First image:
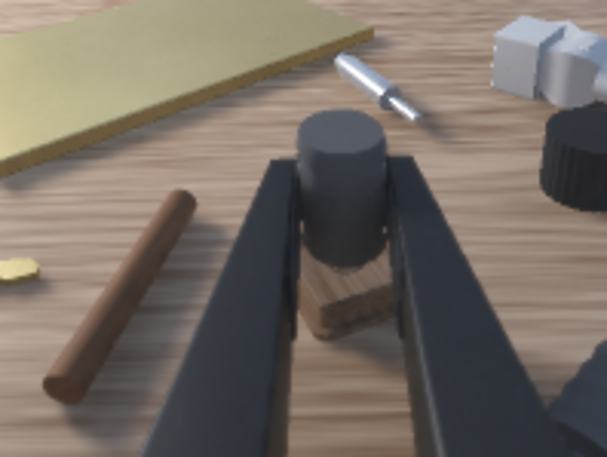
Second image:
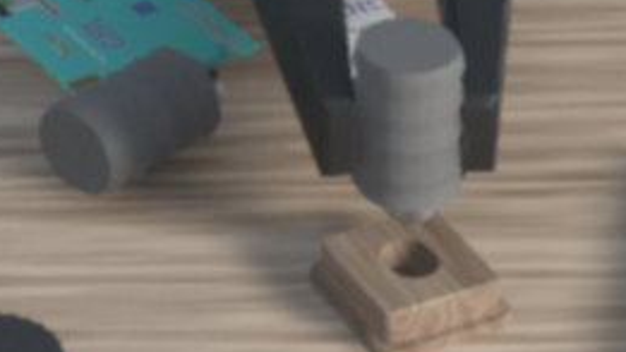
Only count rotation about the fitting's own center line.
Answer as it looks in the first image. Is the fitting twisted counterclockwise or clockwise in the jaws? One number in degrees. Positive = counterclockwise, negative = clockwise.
24.0
